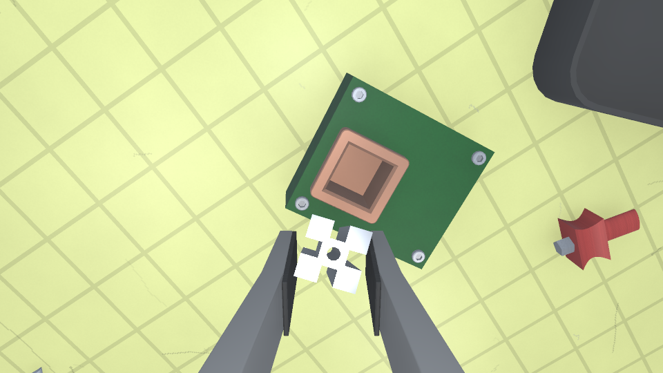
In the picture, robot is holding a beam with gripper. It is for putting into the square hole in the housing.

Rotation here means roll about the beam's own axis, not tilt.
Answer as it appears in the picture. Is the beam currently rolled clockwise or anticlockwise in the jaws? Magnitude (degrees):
clockwise, 17°

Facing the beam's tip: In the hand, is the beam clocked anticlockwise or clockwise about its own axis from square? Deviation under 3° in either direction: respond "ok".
anticlockwise

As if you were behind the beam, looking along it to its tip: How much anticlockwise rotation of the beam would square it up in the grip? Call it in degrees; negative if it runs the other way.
17

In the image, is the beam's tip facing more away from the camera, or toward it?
away
